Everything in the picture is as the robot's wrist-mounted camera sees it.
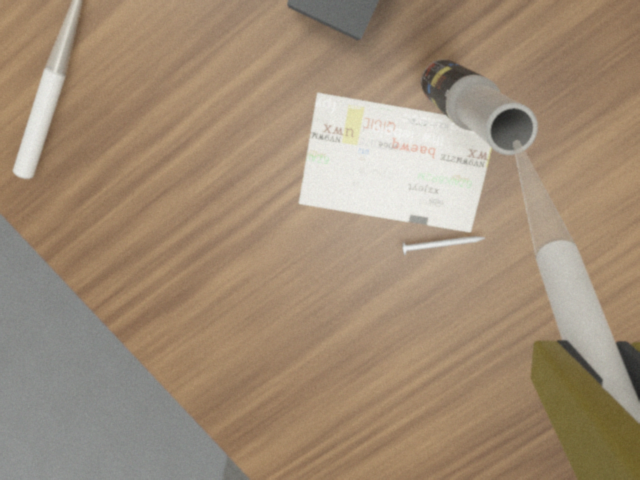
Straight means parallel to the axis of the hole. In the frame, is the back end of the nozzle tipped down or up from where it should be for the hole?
down

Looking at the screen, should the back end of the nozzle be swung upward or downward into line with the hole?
upward

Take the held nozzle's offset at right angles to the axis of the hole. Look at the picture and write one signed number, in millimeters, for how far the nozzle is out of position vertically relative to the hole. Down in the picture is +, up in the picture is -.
+3 mm

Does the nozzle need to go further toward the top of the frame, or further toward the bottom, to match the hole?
Further toward the top

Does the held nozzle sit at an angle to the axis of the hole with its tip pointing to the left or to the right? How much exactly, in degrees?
1 deg right
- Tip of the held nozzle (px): (516, 142)
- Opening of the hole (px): (511, 129)
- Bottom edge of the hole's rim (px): (510, 150)
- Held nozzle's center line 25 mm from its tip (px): (535, 195)
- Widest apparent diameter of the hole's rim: 44 px
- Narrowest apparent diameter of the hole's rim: 40 px
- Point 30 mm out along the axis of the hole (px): (541, 150)
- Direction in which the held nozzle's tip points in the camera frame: [0.02, -0.64, 0.77]
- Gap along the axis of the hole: 7 mm
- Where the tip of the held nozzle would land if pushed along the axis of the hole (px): (510, 138)
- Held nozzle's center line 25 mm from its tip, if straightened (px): (542, 162)
